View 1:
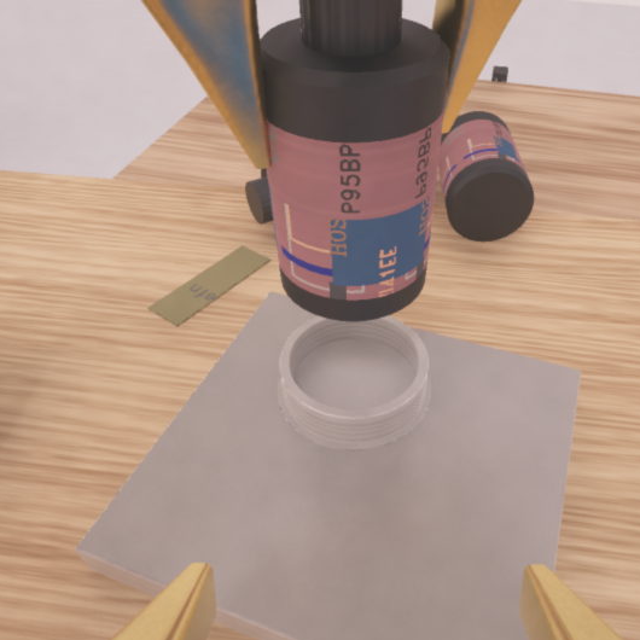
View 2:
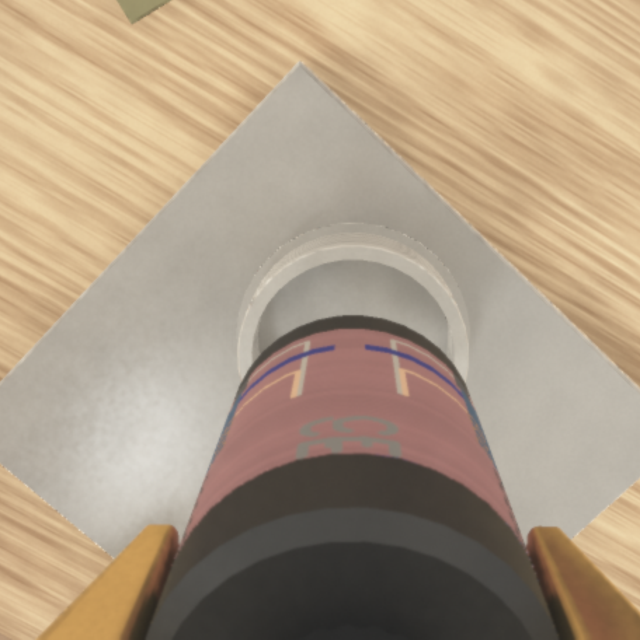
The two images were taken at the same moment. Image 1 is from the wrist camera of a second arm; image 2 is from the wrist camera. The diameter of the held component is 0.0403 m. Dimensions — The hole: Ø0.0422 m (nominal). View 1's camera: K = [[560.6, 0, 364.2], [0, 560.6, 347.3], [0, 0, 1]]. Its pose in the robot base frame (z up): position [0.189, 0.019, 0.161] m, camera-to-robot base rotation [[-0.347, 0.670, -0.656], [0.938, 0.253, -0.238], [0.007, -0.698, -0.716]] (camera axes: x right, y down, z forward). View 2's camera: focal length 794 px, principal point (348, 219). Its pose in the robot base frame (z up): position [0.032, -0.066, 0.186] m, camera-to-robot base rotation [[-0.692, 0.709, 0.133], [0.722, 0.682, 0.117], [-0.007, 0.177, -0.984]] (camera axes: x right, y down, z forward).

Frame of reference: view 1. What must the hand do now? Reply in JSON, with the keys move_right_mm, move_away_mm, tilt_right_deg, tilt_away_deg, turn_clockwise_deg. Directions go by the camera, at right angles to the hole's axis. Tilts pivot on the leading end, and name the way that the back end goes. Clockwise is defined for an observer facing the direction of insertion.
{"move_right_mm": 0.0, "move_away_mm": 0.0, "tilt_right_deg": 0, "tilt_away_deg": 0, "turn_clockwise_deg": 0}
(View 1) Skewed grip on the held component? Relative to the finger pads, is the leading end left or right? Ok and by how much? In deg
0 degrees
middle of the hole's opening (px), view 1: (354, 358)
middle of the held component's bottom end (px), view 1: (353, 277)
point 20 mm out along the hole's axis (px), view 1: (353, 312)
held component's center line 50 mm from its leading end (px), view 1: (351, 96)
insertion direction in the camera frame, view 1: [-0.01, 0.70, 0.72]
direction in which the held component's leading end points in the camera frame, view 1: [-0.01, 0.70, 0.72]
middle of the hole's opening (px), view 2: (353, 358)
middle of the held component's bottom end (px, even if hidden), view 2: (352, 427)
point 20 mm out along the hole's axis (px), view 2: (353, 396)
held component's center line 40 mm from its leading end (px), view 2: (352, 576)
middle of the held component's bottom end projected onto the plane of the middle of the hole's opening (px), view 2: (353, 358)
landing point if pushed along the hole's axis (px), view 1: (354, 358)
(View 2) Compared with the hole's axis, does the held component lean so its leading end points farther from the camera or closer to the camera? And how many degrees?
0 degrees
